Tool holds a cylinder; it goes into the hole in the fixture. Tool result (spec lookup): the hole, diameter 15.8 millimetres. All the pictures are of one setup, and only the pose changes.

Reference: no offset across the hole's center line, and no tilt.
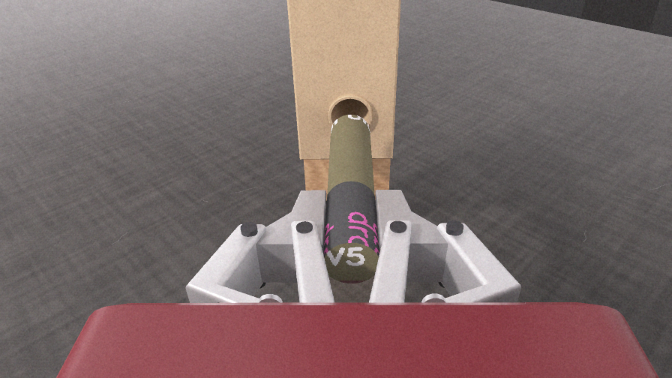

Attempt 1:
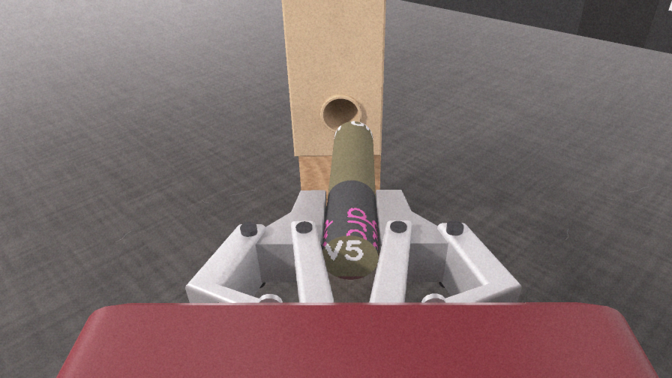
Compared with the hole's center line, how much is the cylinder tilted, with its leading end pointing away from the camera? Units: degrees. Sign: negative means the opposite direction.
2
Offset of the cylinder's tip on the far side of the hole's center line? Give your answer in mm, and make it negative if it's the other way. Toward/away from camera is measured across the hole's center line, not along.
-3
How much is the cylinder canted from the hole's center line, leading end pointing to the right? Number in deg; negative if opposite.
1
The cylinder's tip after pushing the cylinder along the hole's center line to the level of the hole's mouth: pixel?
(353, 109)

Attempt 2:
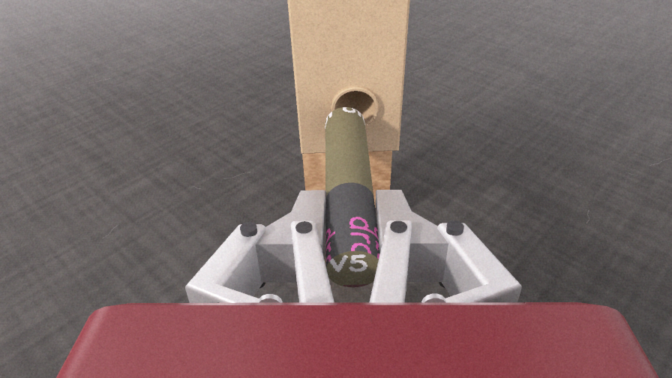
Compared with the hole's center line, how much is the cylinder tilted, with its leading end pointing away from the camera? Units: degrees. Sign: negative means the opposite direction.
0
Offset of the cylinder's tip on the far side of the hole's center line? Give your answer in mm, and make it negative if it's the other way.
4
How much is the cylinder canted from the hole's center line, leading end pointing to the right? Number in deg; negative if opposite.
0
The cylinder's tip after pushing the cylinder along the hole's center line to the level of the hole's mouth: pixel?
(344, 118)

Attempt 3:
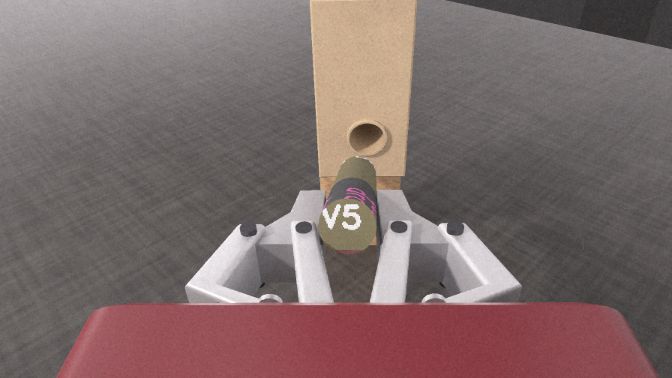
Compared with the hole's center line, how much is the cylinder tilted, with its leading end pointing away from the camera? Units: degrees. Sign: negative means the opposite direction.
24
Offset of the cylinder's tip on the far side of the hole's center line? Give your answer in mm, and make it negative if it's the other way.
1
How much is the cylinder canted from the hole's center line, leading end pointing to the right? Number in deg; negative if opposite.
2
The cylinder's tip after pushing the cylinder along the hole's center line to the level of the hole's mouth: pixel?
(356, 141)

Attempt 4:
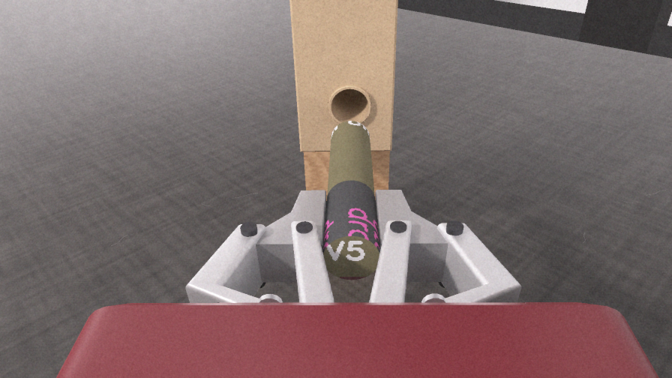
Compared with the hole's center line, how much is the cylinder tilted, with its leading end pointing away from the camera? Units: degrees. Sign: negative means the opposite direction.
0
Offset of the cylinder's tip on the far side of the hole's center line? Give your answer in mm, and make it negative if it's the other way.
5
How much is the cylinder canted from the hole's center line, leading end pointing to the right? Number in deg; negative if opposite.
0
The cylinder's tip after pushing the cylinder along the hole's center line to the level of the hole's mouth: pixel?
(350, 118)

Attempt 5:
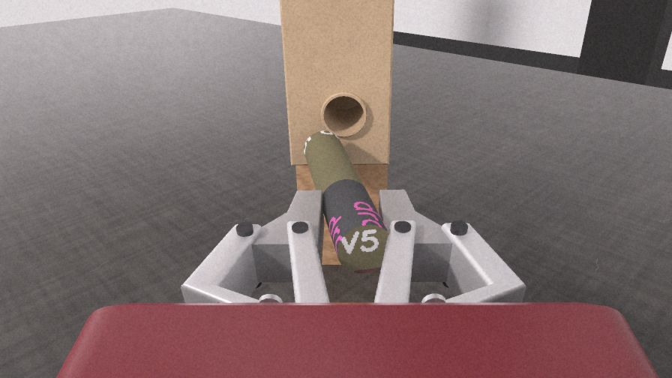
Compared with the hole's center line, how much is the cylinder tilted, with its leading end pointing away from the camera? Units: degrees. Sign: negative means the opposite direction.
1
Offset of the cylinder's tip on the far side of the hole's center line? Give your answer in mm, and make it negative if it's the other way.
13
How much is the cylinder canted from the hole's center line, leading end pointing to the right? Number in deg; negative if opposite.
-12
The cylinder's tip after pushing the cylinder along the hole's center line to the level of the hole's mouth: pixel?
(323, 144)
